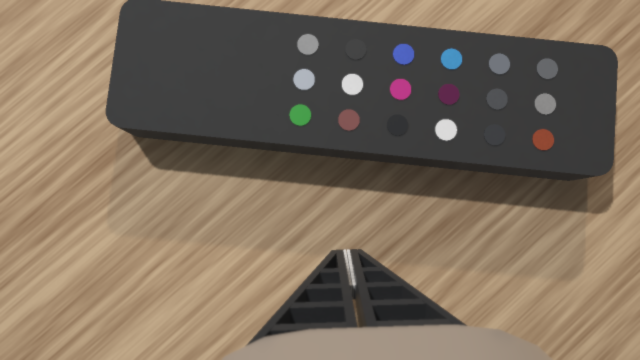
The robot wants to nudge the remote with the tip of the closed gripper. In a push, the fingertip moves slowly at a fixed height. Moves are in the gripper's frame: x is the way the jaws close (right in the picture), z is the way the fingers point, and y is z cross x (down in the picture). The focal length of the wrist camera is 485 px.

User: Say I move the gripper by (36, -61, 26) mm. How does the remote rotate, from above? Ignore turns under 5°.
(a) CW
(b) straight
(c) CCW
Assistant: c
